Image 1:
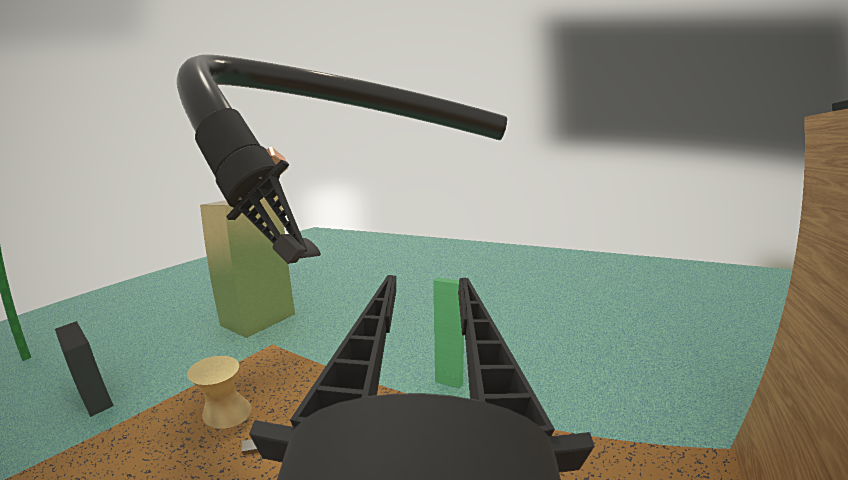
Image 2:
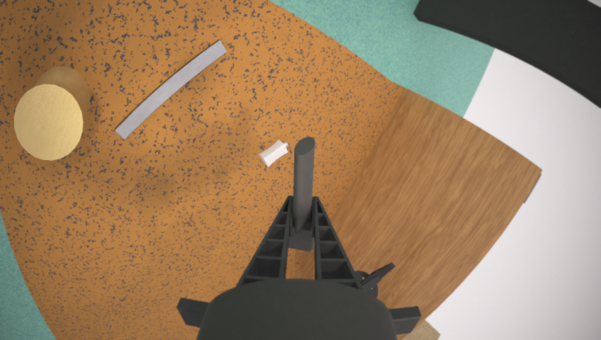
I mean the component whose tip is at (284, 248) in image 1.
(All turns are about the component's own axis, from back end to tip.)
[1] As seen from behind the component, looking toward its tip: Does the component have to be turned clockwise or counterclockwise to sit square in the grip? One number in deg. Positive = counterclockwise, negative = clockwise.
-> 11
